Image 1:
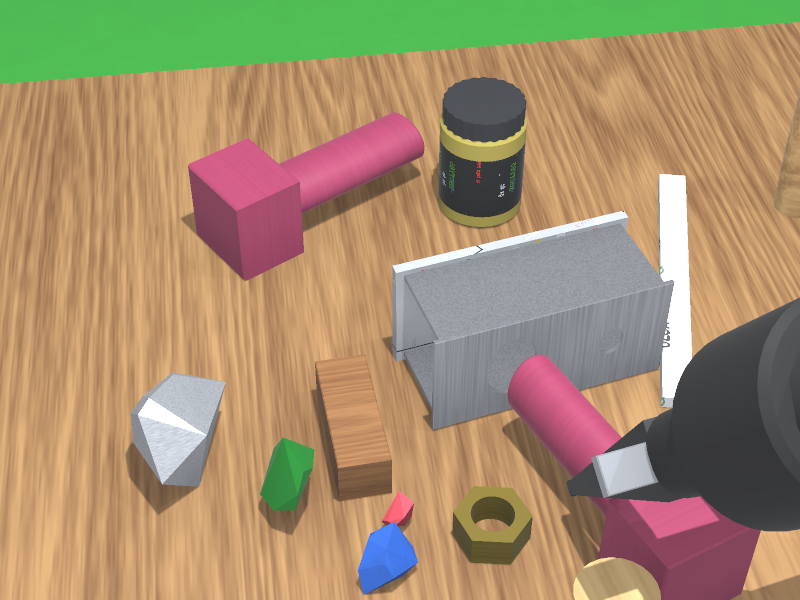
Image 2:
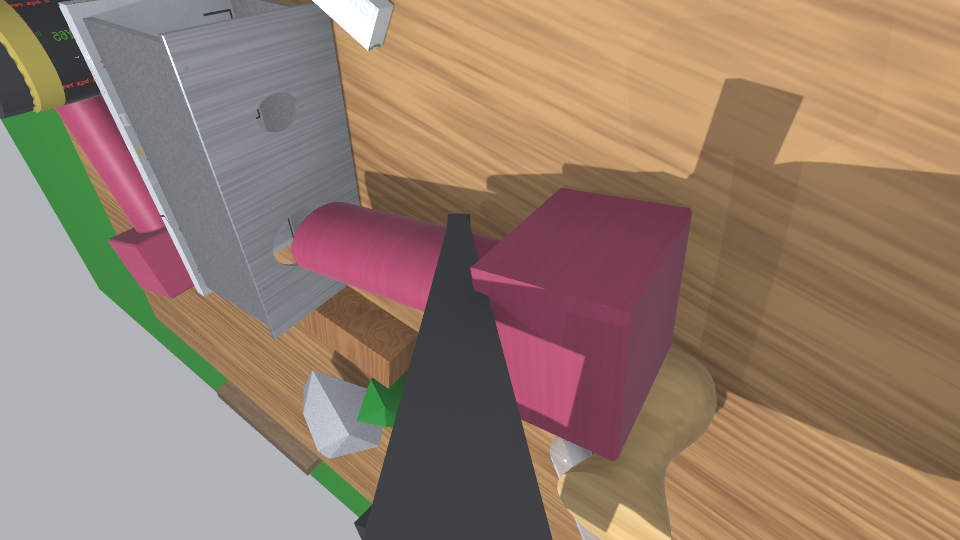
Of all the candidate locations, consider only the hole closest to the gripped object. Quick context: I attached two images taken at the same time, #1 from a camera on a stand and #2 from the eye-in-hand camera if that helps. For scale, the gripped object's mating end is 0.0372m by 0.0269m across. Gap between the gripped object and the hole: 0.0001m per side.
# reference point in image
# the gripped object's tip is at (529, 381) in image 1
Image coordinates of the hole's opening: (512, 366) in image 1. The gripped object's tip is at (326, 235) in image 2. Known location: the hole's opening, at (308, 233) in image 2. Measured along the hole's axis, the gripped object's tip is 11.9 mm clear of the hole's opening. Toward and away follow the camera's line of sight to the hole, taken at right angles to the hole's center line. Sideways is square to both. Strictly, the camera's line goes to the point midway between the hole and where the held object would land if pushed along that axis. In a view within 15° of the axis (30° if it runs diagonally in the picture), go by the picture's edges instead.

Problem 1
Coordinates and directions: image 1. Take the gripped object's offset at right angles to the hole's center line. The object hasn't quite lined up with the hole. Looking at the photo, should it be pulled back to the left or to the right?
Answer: It should be pulled back to the left.

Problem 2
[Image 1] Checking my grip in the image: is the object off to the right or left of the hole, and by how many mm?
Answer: Right, 3.6 mm

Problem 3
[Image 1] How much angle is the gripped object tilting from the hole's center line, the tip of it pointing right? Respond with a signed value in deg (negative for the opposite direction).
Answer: -9

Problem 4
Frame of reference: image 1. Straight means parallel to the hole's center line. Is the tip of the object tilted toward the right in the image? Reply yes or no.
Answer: no

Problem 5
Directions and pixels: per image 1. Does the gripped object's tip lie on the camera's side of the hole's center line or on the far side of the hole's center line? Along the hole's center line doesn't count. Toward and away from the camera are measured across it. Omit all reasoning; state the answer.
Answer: far side

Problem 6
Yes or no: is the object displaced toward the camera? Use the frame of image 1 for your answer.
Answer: No

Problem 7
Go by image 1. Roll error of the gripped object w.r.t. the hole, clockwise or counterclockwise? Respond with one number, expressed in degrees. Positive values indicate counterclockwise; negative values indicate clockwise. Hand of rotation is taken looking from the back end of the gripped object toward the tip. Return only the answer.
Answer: -1

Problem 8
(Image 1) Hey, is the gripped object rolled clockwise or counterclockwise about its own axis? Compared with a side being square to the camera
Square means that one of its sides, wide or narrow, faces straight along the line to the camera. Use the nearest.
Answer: clockwise
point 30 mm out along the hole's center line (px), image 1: (536, 408)
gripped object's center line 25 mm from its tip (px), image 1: (557, 414)
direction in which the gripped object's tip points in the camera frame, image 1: [-0.49, -0.59, 0.64]
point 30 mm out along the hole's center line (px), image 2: (358, 258)
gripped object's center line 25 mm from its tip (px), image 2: (368, 247)
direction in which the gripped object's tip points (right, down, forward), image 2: [-0.83, -0.23, 0.51]
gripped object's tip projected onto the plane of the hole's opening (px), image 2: (307, 225)
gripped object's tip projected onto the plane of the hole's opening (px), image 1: (519, 365)

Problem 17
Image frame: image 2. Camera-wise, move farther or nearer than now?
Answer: Farther
